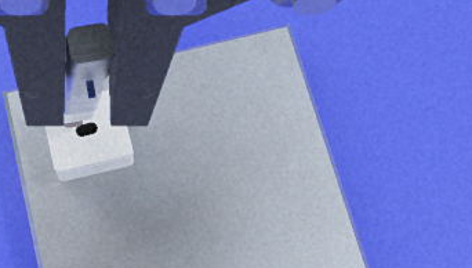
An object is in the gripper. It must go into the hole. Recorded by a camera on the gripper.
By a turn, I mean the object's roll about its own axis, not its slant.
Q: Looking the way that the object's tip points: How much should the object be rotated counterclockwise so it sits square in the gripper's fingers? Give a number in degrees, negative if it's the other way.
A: -10
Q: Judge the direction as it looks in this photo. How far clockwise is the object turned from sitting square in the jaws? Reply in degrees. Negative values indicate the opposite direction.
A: -10
